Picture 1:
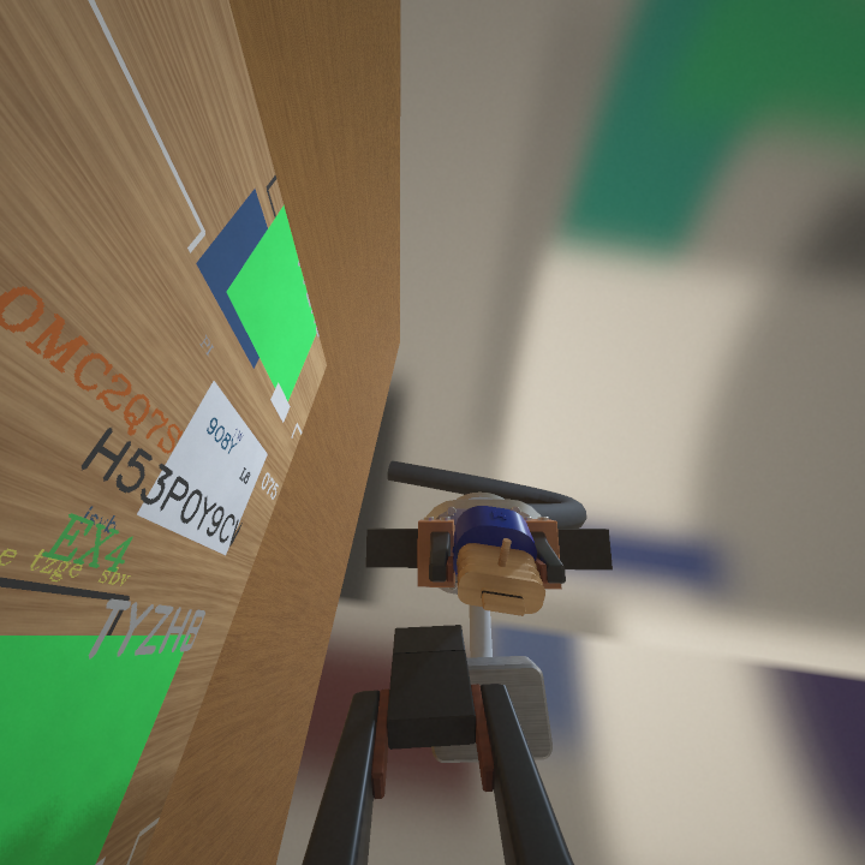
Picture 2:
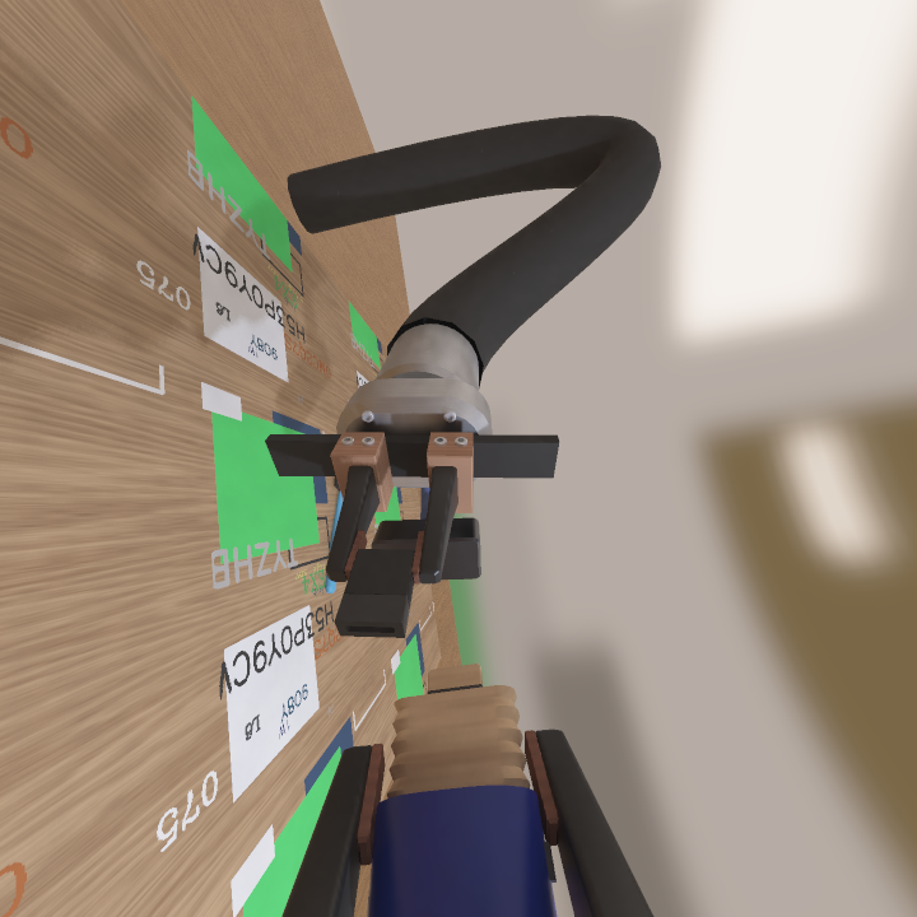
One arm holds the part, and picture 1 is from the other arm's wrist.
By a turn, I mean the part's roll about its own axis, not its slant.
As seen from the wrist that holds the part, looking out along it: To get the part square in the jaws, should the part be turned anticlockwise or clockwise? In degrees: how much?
clockwise, 10°

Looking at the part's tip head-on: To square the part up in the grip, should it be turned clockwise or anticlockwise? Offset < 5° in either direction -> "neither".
anticlockwise

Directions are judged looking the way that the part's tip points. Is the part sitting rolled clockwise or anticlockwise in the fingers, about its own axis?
anticlockwise

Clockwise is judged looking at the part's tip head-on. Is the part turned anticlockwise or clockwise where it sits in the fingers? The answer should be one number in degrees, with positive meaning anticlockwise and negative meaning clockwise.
-10
